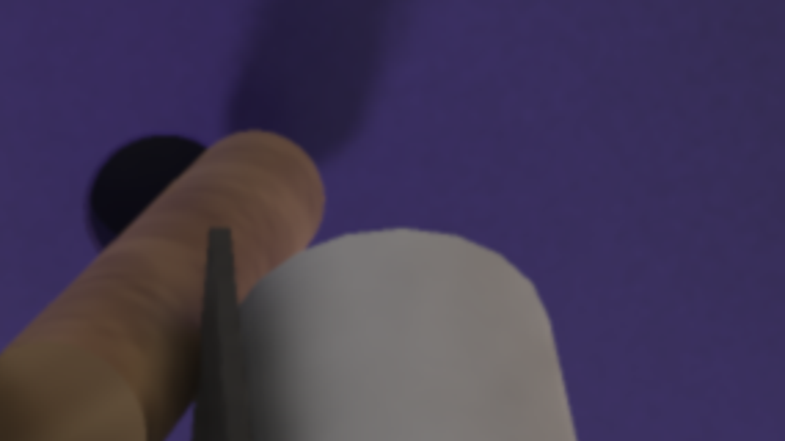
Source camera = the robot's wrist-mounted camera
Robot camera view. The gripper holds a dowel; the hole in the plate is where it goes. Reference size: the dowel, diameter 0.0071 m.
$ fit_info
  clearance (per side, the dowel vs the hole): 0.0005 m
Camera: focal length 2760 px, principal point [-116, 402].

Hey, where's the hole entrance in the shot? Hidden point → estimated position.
[163, 207]

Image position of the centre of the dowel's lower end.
[255, 199]

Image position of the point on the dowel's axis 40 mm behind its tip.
[71, 412]

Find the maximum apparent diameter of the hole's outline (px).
149 px

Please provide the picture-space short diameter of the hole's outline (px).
140 px

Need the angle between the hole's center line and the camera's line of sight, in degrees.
18°

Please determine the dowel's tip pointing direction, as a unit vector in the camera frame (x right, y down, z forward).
[0.30, -0.27, 0.91]

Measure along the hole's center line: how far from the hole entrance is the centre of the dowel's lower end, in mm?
6 mm

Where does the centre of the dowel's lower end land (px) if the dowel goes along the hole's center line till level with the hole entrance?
[245, 166]

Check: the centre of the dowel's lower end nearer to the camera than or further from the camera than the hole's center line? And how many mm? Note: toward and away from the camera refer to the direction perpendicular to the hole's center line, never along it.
Nearer, 1 mm

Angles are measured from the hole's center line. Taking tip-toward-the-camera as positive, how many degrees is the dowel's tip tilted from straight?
-9 degrees

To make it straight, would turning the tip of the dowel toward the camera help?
Yes

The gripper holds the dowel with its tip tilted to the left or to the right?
The tip is tilted to the right.

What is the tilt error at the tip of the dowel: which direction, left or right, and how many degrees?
Right, 14°
